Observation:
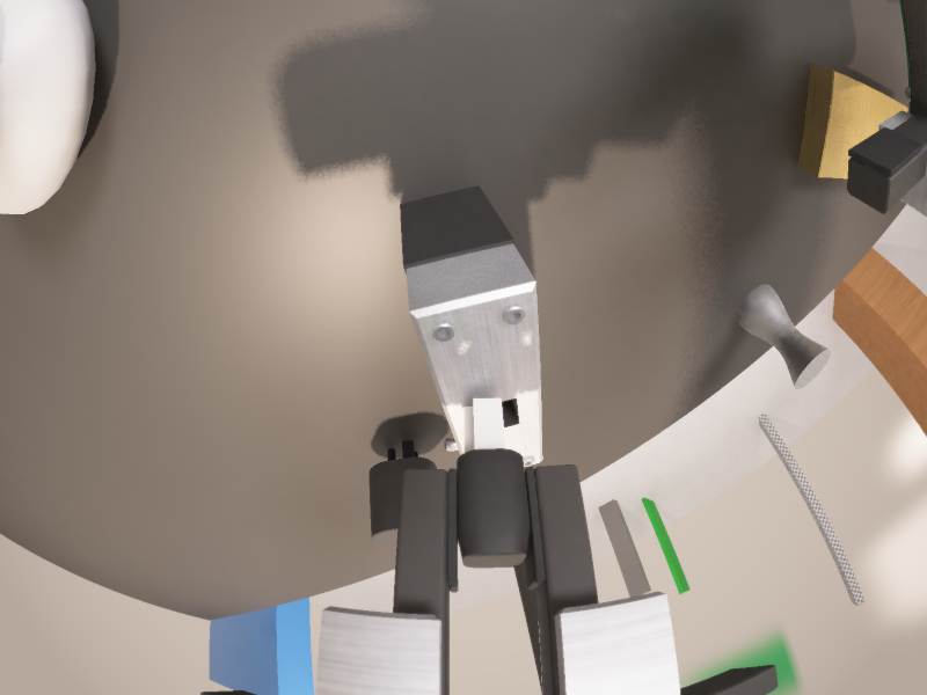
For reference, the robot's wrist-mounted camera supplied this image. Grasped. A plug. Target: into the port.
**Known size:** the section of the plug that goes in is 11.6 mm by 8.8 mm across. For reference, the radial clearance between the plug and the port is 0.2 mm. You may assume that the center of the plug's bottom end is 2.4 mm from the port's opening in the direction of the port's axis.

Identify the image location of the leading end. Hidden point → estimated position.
[486, 411]
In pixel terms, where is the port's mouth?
[505, 414]
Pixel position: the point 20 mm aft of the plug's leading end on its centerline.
[490, 486]
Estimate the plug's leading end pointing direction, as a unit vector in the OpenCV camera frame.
[-0.01, -0.71, 0.70]
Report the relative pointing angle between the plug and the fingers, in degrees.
0.0
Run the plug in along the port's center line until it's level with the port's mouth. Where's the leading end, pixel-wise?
[484, 404]
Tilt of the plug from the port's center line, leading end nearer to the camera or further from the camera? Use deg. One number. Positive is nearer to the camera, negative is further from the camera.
0.8
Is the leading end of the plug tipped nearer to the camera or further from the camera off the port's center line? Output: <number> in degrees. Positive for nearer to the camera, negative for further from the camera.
0.8
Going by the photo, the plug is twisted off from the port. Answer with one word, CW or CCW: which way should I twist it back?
CCW
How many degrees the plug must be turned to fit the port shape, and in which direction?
9.3° counterclockwise
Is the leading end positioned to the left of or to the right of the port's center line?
left
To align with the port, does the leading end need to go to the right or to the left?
right
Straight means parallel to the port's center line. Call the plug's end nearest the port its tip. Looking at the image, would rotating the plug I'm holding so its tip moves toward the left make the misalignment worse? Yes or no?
No
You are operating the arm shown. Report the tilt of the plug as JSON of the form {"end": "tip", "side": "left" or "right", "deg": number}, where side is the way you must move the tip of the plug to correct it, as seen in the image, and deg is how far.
{"end": "tip", "side": "left", "deg": 9.2}
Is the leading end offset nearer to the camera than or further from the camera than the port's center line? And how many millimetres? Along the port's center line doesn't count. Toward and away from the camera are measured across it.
6.9 mm nearer
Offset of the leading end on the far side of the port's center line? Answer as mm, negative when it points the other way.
-6.9
